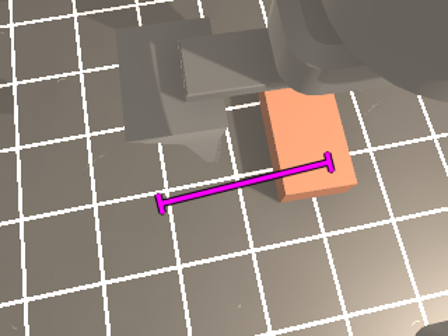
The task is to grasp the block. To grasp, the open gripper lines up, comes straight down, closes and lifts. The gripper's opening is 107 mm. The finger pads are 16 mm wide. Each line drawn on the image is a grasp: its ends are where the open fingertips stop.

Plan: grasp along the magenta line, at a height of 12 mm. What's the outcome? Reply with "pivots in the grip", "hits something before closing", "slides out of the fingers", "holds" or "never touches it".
hits something before closing
